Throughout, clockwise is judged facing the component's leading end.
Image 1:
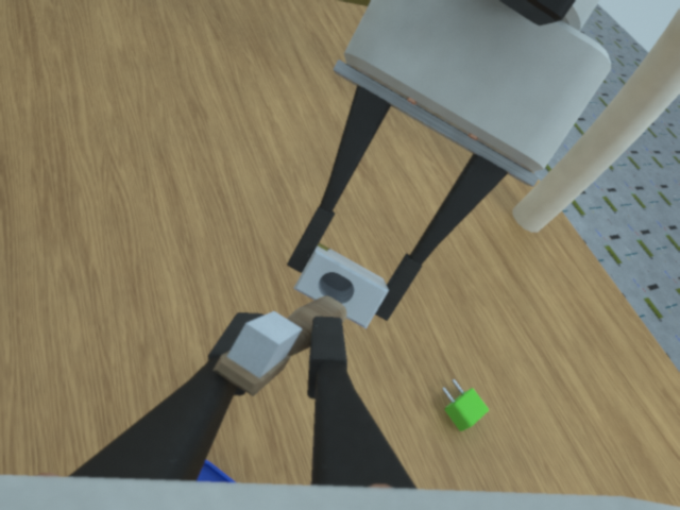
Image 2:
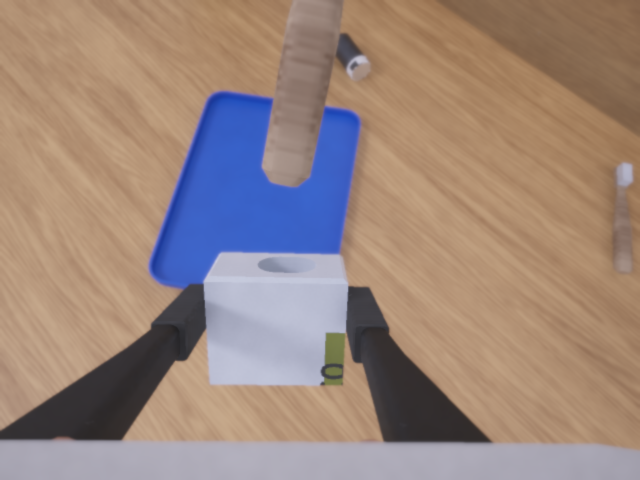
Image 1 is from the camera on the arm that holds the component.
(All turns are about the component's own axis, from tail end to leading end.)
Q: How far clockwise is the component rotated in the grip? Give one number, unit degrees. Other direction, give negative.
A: -27
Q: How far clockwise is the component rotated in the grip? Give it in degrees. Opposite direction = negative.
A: -27
